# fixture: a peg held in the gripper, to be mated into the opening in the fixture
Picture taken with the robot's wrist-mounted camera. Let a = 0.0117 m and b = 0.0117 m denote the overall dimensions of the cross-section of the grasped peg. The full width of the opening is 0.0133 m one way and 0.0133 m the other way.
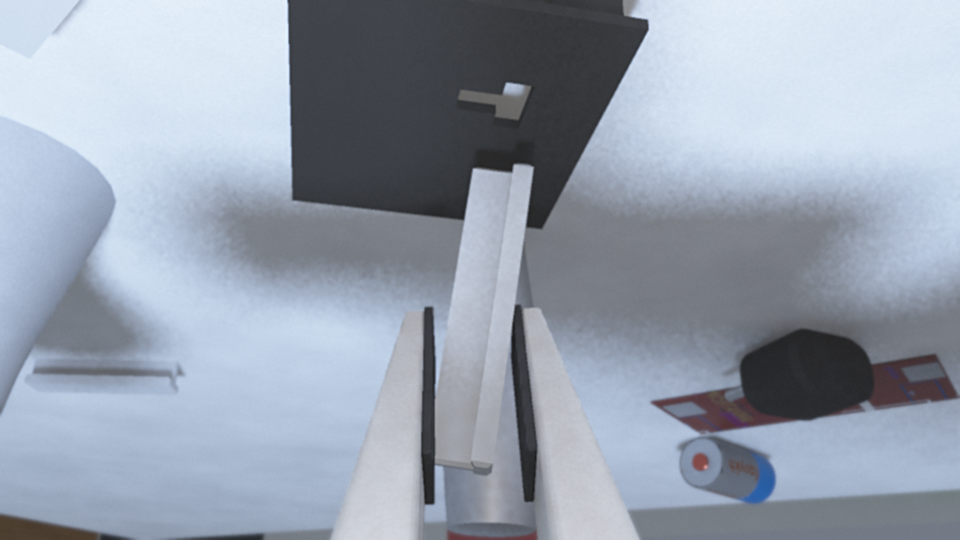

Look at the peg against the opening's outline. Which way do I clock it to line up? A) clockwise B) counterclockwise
A

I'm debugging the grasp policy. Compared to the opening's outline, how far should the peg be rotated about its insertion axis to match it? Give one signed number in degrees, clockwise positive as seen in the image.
10°

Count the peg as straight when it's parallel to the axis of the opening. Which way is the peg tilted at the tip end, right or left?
Right

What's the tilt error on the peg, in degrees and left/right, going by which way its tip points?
7° right

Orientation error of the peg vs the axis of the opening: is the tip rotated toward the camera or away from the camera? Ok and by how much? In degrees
toward, 5 degrees

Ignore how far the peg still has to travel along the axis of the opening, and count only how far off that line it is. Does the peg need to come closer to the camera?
Yes.

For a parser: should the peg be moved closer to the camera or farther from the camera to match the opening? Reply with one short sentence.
It should be moved closer to the camera.
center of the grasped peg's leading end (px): [502, 173]
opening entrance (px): [492, 104]
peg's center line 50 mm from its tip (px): [465, 420]
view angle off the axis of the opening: 52 degrees
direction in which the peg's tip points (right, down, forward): [0.15, -0.93, 0.35]
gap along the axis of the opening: 8.1 mm
